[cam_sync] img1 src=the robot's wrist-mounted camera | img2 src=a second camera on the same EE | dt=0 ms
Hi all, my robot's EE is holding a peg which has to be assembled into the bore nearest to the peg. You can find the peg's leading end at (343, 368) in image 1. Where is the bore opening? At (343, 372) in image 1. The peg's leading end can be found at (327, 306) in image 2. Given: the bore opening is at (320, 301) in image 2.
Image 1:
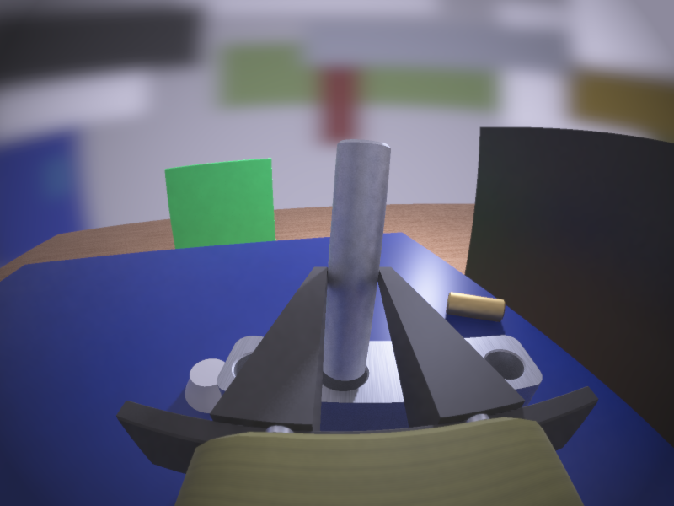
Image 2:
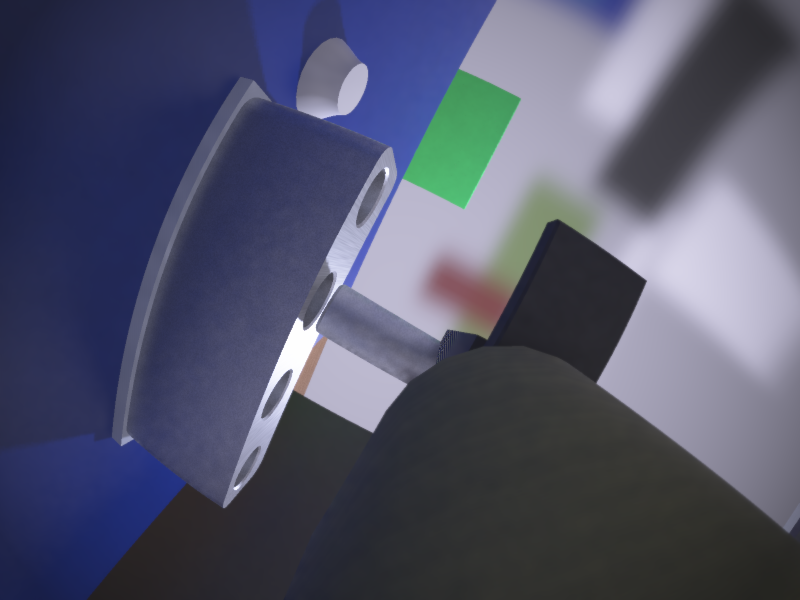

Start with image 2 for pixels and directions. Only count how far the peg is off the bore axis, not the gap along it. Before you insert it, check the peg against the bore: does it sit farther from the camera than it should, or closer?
Closer

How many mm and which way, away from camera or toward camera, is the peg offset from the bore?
1.7 mm toward the camera.

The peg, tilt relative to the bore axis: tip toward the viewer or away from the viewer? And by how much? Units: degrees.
7 degrees toward

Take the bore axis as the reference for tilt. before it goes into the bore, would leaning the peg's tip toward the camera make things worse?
yes
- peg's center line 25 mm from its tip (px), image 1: (347, 330)
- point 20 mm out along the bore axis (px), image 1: (343, 345)
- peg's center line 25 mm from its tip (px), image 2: (376, 335)
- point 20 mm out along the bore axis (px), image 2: (359, 322)
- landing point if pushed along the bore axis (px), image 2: (319, 301)
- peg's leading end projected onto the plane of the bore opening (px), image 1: (343, 374)

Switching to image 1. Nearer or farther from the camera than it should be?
nearer

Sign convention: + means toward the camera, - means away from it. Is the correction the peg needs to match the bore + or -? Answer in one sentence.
The correction is -.

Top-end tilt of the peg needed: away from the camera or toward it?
The top end needs tilting 7° toward the camera.

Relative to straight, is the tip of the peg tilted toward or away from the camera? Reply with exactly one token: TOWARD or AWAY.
TOWARD
